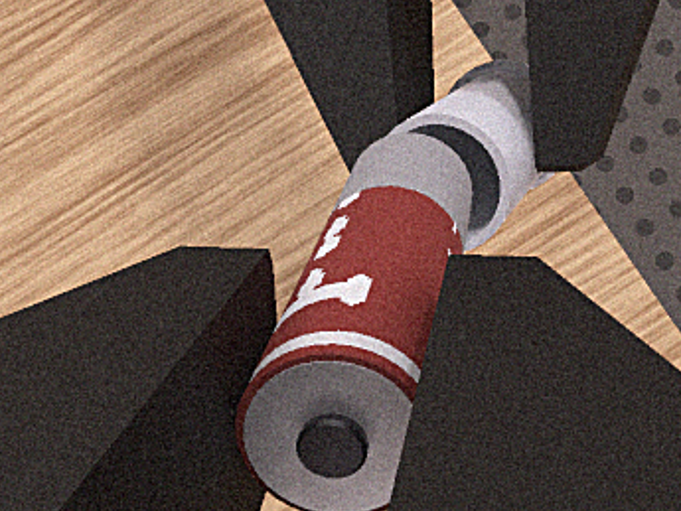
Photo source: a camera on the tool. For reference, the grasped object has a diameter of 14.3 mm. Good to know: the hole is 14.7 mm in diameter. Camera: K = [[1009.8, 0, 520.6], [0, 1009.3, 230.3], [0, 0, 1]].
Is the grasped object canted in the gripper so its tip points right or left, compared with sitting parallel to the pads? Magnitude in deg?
0°
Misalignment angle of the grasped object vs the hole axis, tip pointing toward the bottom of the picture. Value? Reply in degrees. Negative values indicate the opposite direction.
-6
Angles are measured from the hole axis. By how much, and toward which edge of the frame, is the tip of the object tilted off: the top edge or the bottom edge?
6° toward the top edge
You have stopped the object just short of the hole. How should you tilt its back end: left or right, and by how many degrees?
Left, 12°
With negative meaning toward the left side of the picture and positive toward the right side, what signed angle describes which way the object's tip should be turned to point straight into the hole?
+12°
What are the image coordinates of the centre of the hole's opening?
(440, 185)
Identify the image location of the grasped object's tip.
(411, 190)
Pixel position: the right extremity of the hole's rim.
(500, 188)
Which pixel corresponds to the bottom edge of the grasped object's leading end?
(413, 246)
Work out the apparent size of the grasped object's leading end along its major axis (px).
123 px
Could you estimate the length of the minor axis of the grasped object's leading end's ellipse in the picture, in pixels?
113 px
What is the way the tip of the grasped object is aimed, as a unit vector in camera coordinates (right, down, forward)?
[0.01, -0.39, 0.92]
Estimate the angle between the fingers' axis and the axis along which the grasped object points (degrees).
0°
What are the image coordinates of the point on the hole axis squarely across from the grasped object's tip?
(433, 191)
